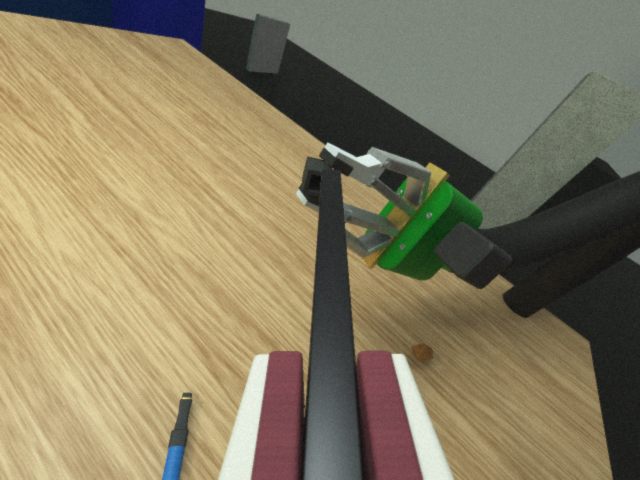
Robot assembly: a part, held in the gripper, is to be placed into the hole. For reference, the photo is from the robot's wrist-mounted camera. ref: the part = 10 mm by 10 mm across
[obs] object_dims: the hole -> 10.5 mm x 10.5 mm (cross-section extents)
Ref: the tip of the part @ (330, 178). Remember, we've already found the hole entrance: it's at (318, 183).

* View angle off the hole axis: 23 deg

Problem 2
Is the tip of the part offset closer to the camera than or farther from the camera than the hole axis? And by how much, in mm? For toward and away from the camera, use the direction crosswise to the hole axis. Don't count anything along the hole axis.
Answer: 14 mm closer

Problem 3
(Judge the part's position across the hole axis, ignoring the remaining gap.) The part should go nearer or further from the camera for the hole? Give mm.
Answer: Further, 14 mm.
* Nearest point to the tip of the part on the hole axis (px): (321, 204)

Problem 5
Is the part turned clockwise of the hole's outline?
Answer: No.

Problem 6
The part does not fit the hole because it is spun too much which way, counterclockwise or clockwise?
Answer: counterclockwise
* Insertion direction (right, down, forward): [-0.05, -0.57, 0.82]
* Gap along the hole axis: 29 mm
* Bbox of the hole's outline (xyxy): [308, 174, 328, 192]
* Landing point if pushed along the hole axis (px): (326, 160)
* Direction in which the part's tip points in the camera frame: [0.04, -0.58, 0.81]

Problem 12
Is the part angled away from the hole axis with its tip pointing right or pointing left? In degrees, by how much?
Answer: 5 deg right

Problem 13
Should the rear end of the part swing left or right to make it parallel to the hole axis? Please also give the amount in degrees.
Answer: 5 deg right
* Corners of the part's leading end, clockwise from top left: (321, 169), (340, 169), (339, 187), (321, 187)
